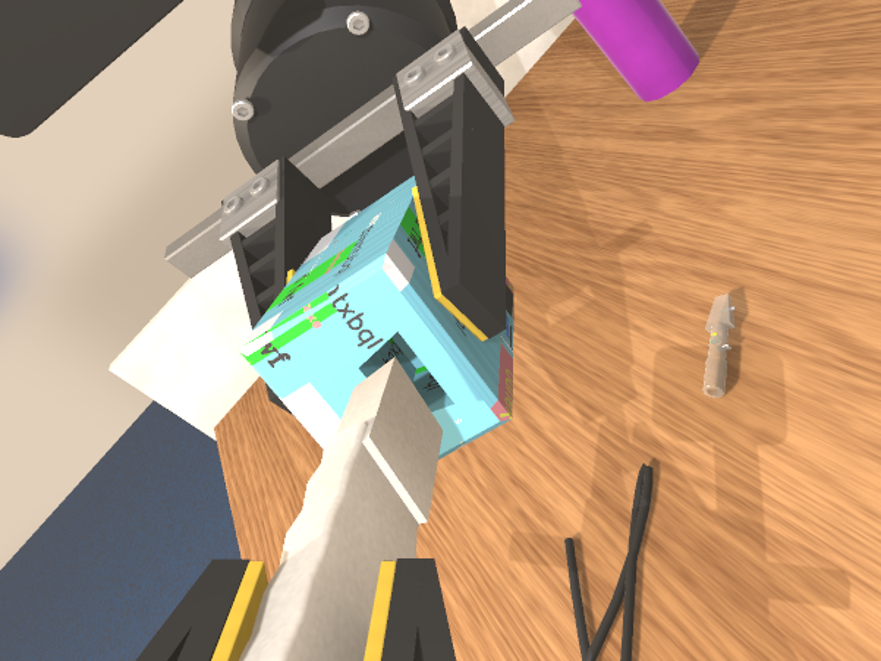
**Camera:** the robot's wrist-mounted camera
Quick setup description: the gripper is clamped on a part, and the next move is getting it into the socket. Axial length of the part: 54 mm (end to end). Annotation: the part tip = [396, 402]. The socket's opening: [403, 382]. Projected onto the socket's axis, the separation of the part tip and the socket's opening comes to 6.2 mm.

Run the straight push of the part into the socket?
No. Turn the part 6° counterclockwise, as seen from its rear end. Then push it straight in.
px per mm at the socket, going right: 6.5
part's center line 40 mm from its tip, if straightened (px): [333, 628]
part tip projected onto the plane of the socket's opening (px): [403, 381]
